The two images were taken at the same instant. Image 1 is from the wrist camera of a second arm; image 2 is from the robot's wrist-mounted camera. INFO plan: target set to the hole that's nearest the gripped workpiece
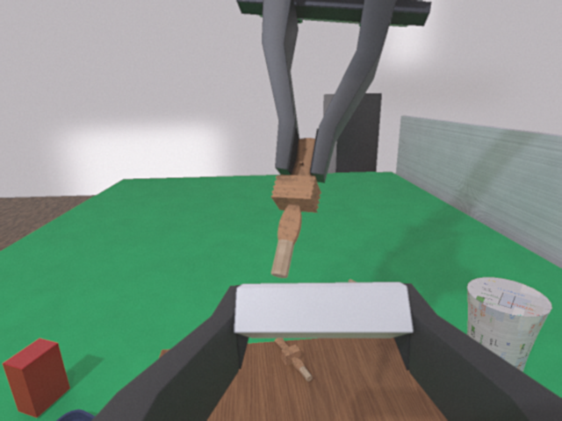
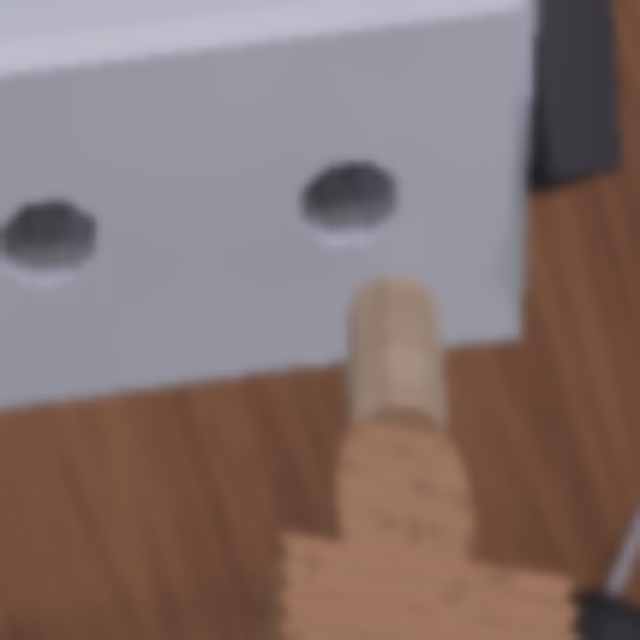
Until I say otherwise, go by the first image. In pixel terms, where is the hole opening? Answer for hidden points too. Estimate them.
[282, 291]

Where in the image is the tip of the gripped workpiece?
[279, 275]

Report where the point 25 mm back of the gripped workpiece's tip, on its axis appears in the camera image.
[291, 220]

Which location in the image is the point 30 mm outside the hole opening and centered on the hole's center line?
[282, 220]

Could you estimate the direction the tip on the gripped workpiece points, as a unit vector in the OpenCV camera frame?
[-0.21, 0.90, -0.39]

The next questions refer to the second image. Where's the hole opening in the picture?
[349, 203]

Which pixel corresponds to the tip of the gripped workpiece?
[393, 307]

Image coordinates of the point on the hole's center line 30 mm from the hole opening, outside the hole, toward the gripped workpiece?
[445, 462]

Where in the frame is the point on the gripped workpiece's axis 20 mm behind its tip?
[399, 492]

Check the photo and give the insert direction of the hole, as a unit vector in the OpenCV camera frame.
[-0.15, -0.59, 0.79]

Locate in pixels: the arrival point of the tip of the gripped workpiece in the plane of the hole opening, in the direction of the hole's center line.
[372, 250]

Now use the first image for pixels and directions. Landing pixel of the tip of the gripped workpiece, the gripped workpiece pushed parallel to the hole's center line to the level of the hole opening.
[279, 293]

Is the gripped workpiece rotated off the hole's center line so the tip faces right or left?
left

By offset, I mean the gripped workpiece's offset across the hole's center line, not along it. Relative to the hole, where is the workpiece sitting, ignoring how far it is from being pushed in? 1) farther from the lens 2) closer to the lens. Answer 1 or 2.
1

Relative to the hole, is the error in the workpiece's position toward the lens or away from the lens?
Away from the lens
